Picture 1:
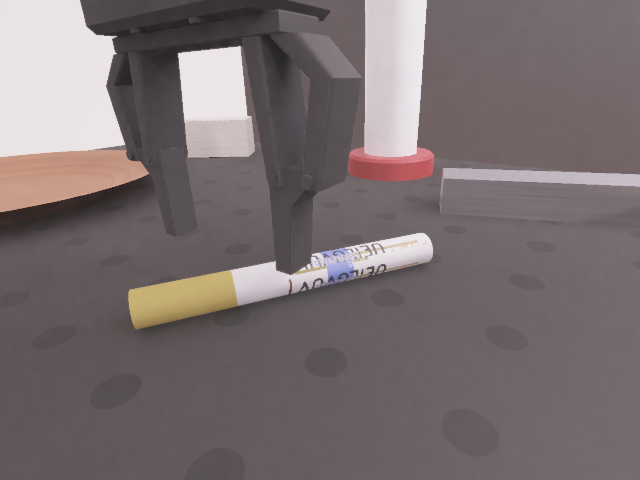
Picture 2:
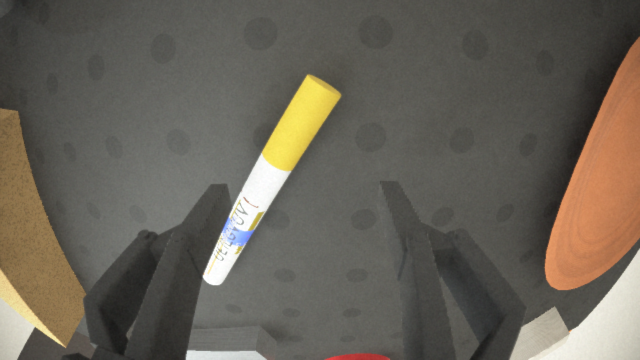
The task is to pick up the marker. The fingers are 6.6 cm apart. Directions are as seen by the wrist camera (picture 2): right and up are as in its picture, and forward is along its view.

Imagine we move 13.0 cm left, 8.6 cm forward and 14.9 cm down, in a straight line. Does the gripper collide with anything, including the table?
Yes.

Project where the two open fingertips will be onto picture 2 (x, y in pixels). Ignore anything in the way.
(151, 334) and (207, 346)
